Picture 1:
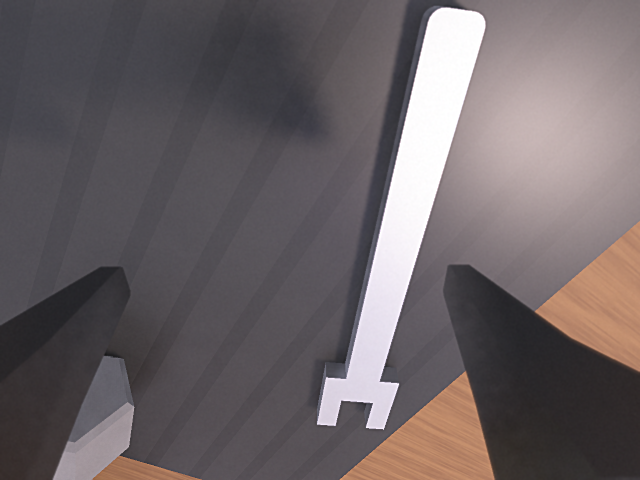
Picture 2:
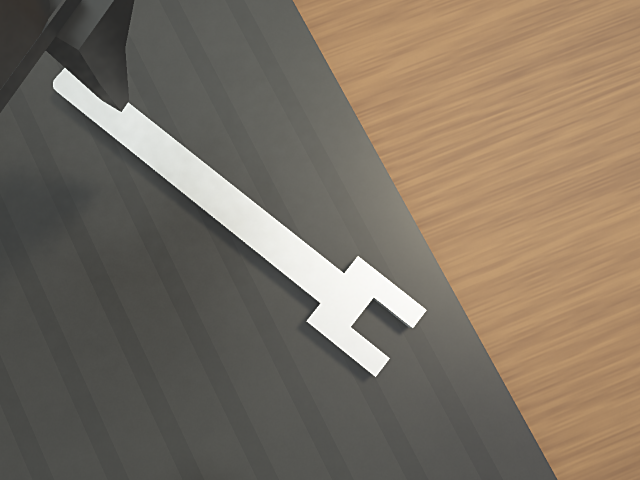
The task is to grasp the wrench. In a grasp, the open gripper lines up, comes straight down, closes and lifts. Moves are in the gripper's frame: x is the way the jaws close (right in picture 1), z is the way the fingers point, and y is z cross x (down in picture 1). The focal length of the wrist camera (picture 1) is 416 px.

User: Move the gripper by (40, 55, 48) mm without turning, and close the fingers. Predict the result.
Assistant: The fingers miss it, and close on air.
